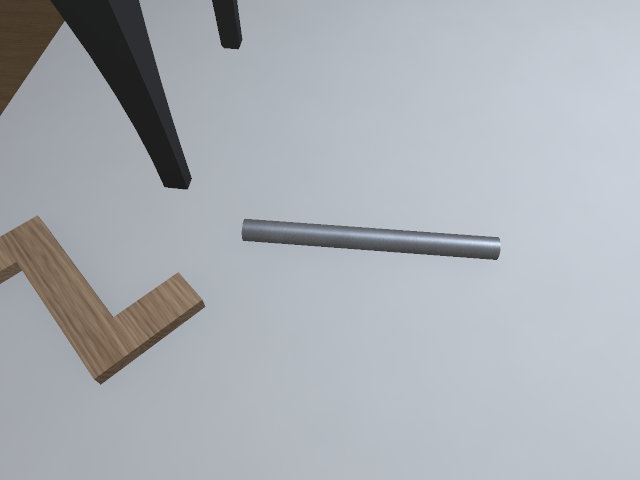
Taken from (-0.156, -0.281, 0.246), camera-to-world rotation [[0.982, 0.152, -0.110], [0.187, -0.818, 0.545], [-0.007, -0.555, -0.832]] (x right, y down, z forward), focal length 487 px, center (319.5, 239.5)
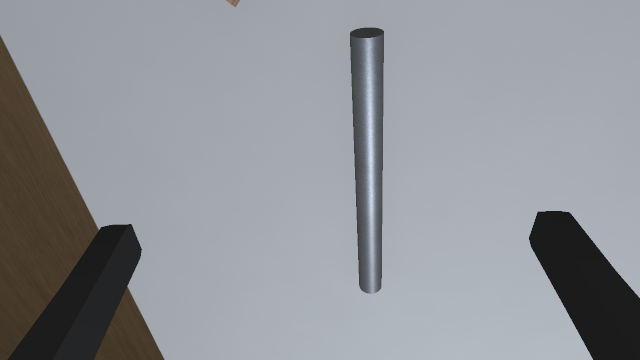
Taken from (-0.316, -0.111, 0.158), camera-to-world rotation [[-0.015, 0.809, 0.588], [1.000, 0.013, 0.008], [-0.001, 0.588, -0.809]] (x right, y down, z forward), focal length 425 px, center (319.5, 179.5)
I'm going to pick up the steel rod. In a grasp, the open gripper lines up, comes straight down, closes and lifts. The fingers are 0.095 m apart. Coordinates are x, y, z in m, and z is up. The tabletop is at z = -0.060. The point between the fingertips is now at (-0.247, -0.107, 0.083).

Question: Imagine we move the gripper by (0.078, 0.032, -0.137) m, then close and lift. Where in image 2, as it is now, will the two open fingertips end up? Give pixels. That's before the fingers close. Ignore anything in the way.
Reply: (297, 174) and (453, 169)

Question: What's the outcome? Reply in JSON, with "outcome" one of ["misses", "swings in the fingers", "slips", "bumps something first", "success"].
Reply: {"outcome": "success"}

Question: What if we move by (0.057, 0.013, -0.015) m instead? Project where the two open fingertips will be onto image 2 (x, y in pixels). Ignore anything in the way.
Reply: (226, 327) and (500, 320)

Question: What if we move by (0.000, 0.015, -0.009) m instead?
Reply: (206, 213) and (576, 201)
